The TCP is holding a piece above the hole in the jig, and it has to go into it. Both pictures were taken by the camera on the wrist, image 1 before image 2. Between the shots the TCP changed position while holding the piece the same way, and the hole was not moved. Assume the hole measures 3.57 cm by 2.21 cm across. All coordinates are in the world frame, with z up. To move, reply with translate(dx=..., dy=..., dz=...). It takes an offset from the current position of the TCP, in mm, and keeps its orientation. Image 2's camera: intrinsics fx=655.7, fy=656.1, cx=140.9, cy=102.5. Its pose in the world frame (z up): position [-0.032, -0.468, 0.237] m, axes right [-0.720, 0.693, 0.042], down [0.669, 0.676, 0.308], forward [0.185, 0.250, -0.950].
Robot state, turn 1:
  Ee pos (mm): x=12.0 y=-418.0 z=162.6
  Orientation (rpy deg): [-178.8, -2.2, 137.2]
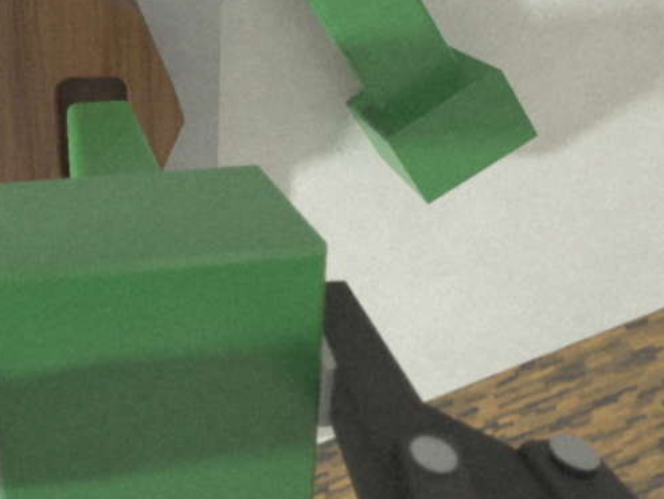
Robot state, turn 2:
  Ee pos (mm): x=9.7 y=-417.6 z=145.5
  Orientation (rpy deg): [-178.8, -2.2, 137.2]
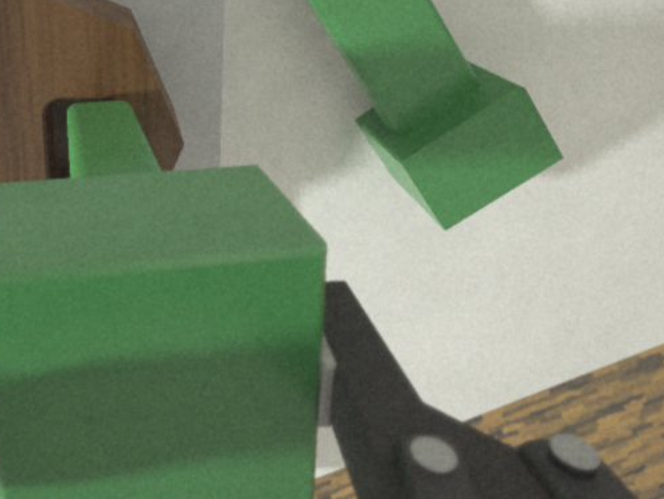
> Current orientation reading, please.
[-178.8, -2.2, 137.2]
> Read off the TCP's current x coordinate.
9.7
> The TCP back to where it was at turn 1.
translate(dx=2.3, dy=-0.4, dz=17.1)
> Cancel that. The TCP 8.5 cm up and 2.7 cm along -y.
translate(dx=0.0, dy=-27.0, dz=85.0)
